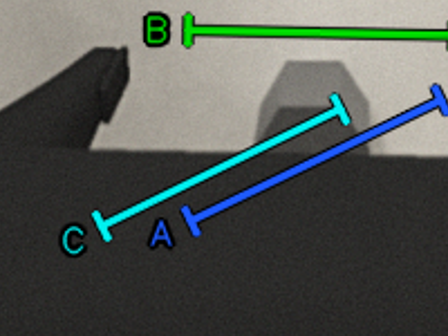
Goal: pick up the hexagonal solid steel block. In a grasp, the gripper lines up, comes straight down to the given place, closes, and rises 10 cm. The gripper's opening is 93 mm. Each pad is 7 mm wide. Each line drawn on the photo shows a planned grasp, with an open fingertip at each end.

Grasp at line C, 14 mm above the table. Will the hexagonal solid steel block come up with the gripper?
No.
